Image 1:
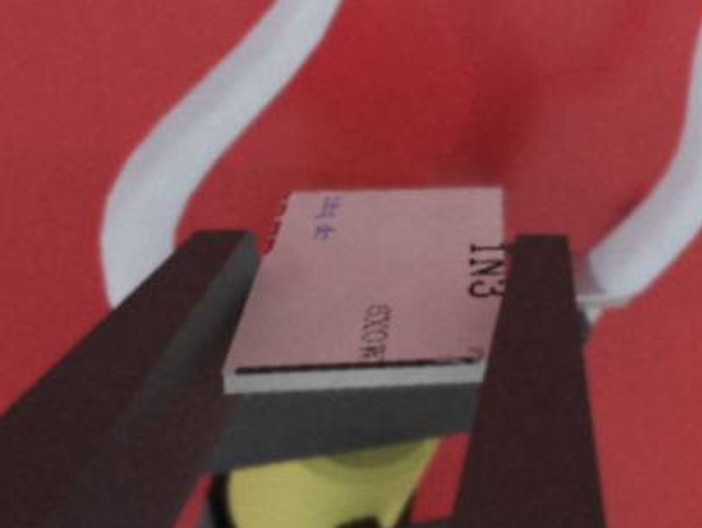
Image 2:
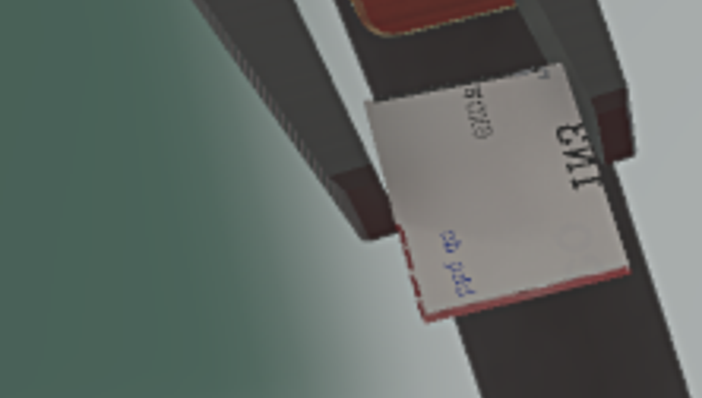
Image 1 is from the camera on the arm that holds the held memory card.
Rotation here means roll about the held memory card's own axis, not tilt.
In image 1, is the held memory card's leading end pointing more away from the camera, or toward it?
away
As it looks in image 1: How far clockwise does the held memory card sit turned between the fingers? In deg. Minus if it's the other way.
2
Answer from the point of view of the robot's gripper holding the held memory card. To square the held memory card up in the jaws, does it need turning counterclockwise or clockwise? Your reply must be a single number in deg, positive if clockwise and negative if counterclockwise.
-2
